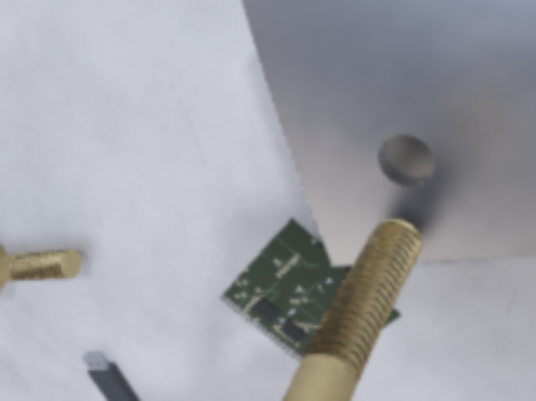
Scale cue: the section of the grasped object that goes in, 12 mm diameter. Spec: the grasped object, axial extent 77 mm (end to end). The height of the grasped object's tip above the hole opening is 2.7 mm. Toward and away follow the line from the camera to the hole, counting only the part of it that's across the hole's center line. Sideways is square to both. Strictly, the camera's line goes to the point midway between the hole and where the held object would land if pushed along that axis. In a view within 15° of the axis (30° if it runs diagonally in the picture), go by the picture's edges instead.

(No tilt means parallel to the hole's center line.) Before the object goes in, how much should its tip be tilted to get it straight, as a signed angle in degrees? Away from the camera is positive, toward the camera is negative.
+2°

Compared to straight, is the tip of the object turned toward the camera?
Yes

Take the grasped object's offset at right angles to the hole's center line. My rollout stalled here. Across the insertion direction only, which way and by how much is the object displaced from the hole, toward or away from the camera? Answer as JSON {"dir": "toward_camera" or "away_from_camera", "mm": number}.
{"dir": "away_from_camera", "mm": 16.6}

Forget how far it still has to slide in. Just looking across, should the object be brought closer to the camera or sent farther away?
closer
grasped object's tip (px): (398, 239)
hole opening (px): (406, 161)
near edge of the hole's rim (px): (420, 140)
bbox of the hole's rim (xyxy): [378, 134, 434, 187]
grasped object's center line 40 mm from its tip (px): (327, 377)
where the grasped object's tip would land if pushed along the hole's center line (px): (402, 232)
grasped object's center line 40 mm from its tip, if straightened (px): (325, 370)
